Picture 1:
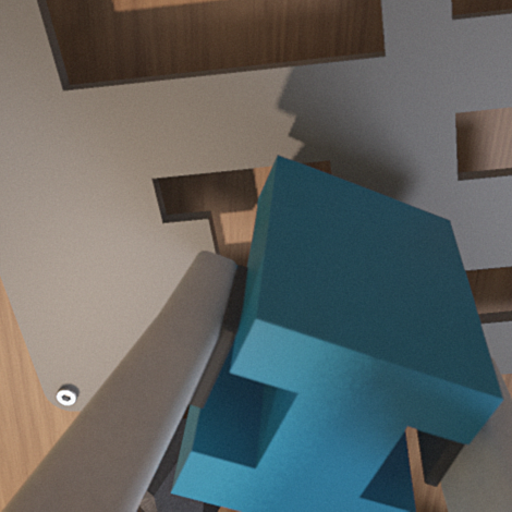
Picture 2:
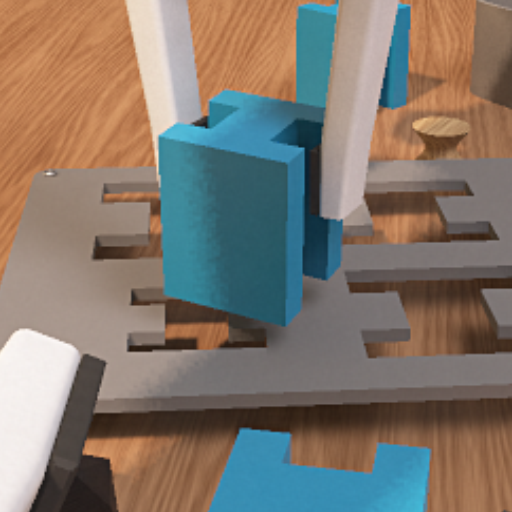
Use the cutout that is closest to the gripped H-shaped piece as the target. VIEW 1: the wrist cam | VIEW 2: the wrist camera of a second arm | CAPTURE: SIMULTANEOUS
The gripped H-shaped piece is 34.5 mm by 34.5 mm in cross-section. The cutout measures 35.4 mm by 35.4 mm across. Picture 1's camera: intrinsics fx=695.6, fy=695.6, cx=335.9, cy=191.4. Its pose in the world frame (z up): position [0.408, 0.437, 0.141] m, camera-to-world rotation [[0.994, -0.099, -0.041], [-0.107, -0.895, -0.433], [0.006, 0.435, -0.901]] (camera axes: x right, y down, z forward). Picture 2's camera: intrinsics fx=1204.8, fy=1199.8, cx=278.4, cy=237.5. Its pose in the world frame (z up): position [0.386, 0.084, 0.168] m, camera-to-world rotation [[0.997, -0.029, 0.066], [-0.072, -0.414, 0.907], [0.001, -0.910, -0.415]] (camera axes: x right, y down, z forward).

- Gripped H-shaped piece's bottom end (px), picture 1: [328, 260]
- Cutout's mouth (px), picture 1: [254, 247]
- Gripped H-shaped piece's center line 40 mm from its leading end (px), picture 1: [330, 422]
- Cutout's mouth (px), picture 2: [196, 316]
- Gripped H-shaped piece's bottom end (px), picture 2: [254, 279]
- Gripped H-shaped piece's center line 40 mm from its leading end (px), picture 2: [254, 140]
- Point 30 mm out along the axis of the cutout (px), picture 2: [193, 212]
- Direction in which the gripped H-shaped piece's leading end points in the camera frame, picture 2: [-0.01, 0.88, 0.47]
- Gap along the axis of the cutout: 9.8 mm
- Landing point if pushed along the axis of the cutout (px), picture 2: [254, 312]
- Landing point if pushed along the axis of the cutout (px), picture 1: [328, 235]

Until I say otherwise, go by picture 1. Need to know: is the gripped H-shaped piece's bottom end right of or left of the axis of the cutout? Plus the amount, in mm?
Right, 14.9 mm

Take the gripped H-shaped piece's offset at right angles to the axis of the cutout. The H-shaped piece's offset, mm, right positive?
14.9 mm

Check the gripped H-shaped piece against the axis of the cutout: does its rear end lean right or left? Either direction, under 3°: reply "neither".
neither

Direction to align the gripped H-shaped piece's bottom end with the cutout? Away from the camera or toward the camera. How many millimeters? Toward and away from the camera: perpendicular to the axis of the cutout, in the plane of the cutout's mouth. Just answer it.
Away, 4.6 mm

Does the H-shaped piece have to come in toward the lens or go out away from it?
out

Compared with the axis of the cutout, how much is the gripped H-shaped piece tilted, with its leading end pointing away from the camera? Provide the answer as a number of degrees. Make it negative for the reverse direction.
-4

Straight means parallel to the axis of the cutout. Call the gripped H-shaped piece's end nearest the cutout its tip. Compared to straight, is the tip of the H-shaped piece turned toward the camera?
Yes

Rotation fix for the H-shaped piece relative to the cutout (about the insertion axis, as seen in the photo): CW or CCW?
CCW

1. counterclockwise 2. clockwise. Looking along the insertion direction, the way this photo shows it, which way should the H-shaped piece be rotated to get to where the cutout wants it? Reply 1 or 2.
1
